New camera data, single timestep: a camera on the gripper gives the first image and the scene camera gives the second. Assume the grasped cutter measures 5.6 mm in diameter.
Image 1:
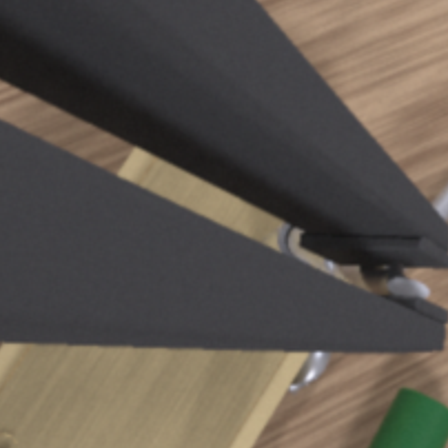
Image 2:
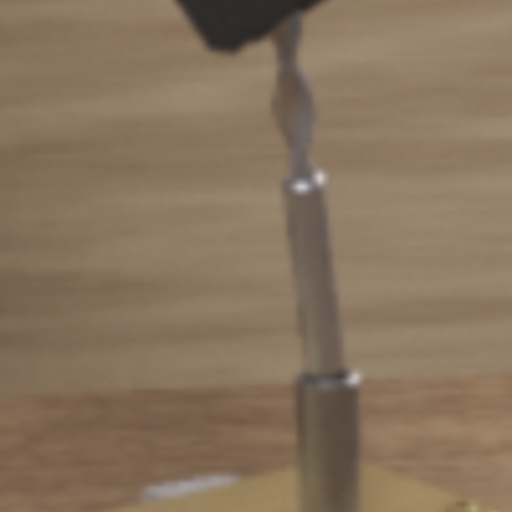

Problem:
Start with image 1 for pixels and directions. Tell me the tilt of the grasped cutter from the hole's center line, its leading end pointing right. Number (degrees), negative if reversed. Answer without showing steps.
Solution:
0

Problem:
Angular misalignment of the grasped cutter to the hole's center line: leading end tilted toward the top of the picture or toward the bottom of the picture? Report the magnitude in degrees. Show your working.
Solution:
Leading end at (303, 241)
50 mm back along its center line: (378, 275)
If it were straight, that would be at (382, 191)
The difference has a component of 83.3 px toward the bottom of the picture
At about 7.44 px/mm, that's 83.3 / 7.44 = 11.2 mm
Its rear end leans asin(11.2 / 50) = 13° that way, so its leading end points toward the top of the picture
So: Up, 13°
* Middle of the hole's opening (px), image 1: (303, 240)
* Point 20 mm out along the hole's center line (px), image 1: (329, 223)
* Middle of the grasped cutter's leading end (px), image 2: (325, 370)
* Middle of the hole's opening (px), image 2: (326, 374)
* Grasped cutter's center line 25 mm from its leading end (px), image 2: (305, 204)
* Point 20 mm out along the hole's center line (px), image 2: (323, 230)
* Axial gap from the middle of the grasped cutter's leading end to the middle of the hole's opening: 0.7 mm
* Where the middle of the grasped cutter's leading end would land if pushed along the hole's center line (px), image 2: (325, 375)
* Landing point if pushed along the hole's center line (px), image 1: (302, 242)

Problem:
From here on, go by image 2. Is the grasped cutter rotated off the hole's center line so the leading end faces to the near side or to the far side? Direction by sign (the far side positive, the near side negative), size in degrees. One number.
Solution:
12

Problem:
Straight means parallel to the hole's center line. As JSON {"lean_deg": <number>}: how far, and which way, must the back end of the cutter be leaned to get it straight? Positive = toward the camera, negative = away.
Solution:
{"lean_deg": -12}
